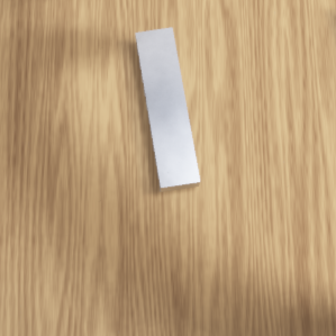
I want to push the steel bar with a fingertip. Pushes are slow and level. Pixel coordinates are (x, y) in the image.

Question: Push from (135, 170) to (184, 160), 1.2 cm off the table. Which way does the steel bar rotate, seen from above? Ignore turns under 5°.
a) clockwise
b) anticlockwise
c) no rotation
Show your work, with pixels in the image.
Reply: In the image, it goes mostly right.
The center of mass is at (166, 108).
The push's line passes below the center of mass.
Pushing right, below the center of mass, turns it counterclockwise.
Answer: b
